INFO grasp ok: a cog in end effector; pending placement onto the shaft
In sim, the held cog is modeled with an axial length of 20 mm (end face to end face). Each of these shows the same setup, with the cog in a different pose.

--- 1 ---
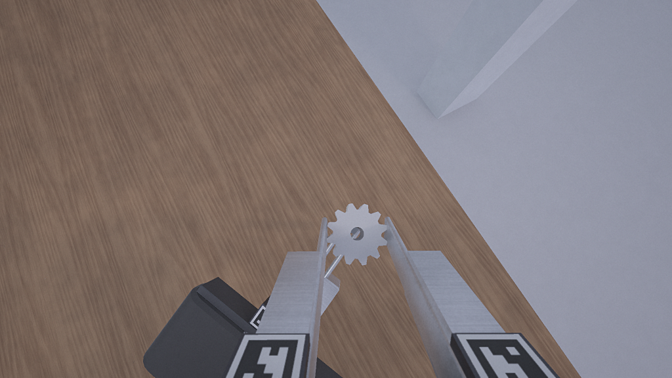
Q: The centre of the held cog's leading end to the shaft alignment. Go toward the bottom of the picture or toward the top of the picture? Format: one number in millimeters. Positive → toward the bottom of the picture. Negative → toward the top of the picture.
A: -2.4
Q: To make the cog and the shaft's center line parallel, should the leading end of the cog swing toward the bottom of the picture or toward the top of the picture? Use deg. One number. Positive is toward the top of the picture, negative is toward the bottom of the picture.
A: 0
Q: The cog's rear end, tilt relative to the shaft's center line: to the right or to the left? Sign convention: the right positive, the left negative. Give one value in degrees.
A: 1
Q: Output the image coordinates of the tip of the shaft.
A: x=353, y=228

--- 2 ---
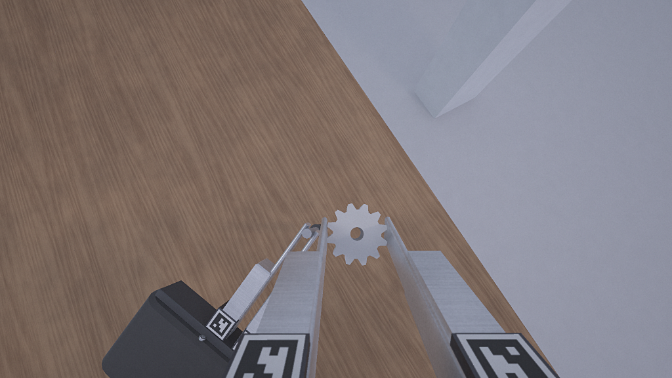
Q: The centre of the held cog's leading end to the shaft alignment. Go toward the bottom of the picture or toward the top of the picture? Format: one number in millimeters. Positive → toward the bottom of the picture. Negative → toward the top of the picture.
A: 1.2
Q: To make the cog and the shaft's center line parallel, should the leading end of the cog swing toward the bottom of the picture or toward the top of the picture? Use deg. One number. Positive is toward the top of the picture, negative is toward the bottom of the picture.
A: 0
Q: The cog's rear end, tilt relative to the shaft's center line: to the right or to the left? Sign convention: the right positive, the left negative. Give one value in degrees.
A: 0
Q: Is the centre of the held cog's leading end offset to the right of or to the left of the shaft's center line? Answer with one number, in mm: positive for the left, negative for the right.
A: -32.7
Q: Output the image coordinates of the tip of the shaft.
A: x=306, y=233

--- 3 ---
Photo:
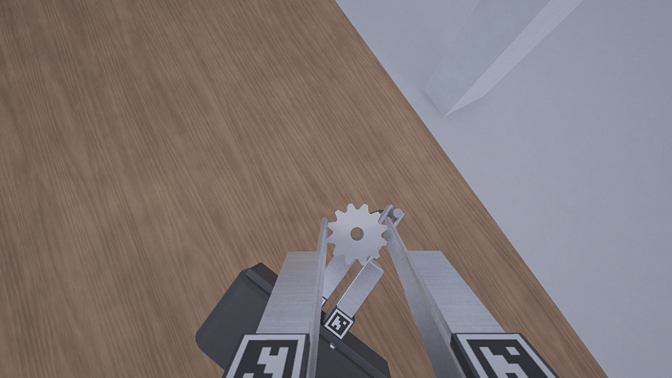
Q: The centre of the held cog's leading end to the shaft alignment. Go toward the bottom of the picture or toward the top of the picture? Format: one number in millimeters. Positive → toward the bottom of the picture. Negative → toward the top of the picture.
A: -13.1
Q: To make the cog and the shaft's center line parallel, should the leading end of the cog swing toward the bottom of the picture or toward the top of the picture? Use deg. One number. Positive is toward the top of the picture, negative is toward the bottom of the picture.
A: 0
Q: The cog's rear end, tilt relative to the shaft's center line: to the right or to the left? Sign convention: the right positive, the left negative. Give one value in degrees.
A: 0
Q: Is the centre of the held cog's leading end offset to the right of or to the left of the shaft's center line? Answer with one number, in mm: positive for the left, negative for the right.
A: 31.9
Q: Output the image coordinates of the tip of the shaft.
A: x=397, y=213

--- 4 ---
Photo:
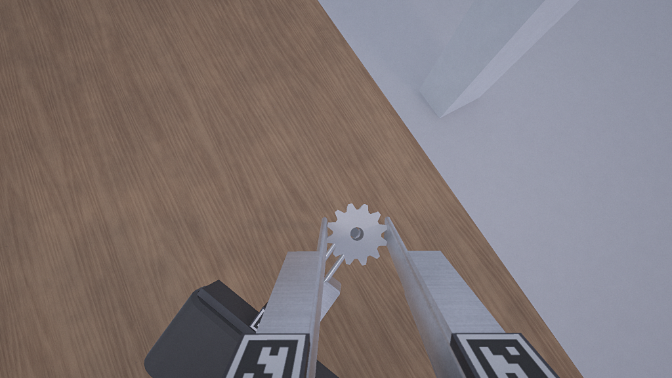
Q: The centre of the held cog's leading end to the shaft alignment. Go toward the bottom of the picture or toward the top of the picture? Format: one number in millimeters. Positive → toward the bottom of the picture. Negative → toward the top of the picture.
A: 0.0
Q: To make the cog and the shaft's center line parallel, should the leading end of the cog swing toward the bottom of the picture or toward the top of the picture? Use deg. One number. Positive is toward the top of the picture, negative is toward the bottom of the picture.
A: 0
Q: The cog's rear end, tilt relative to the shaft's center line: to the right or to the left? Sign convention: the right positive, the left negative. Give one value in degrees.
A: 0
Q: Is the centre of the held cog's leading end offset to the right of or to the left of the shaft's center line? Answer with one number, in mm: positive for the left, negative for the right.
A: 0.0
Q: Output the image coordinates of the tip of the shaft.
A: x=353, y=231

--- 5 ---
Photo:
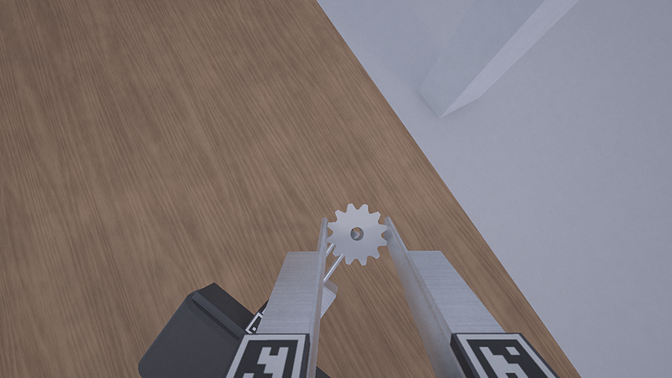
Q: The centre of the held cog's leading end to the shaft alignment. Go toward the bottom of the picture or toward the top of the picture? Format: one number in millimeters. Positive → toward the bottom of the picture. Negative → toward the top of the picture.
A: 1.8
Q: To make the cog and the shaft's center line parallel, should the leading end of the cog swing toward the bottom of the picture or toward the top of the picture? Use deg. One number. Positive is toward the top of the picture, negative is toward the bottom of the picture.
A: 0
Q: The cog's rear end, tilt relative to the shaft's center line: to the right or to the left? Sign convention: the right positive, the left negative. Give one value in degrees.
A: 0
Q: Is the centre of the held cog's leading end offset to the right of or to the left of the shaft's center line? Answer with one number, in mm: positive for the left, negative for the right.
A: -2.8
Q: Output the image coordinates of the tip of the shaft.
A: x=349, y=234

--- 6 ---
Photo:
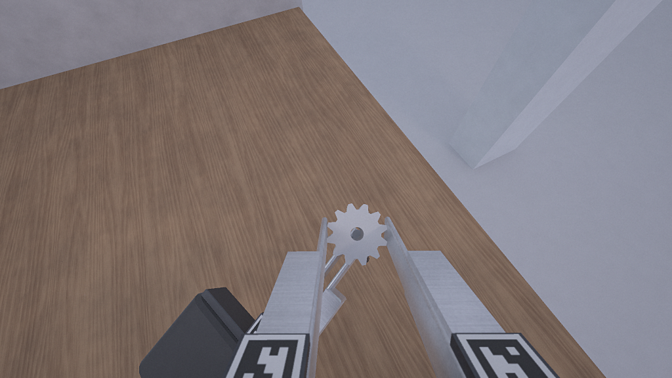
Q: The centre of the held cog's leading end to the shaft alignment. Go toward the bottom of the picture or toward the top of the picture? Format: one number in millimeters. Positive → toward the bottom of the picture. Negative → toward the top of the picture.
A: 0.2
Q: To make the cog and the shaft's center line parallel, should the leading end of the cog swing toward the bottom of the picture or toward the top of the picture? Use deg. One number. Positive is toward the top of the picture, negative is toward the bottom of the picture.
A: -13
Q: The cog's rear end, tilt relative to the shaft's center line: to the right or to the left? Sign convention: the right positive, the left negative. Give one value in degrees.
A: 7
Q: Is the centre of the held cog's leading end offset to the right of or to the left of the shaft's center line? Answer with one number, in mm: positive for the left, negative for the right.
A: 1.2
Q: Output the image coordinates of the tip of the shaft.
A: x=357, y=234

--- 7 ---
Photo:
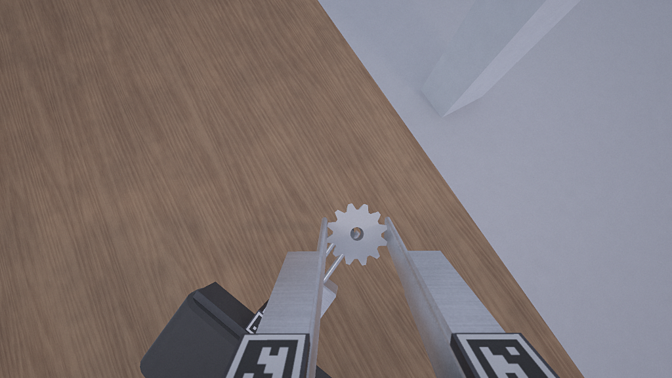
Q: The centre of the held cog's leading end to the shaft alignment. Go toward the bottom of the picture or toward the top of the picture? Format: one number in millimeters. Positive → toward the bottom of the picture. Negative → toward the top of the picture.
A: 1.5
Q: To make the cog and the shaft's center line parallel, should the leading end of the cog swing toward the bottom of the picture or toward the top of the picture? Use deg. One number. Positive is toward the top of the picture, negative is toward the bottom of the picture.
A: 0
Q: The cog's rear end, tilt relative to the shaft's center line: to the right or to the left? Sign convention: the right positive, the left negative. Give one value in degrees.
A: 1
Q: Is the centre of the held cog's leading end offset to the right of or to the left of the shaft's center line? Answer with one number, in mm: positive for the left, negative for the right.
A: -2.9
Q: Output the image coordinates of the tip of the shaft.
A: x=349, y=234

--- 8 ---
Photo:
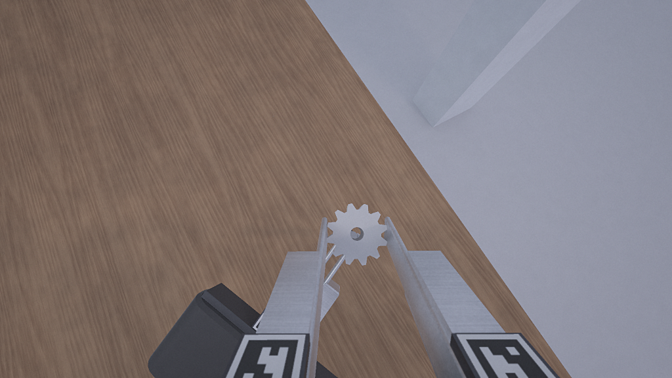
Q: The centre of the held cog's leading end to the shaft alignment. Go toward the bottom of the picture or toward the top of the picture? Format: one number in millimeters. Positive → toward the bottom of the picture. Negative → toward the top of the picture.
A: 2.5
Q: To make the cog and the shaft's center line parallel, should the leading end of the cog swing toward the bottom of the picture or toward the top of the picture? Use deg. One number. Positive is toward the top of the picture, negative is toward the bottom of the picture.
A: -2
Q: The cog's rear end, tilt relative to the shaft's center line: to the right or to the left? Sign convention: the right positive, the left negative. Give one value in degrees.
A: -1
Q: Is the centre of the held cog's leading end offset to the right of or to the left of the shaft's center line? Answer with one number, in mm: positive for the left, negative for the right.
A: 0.0
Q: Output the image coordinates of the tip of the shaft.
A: x=352, y=235
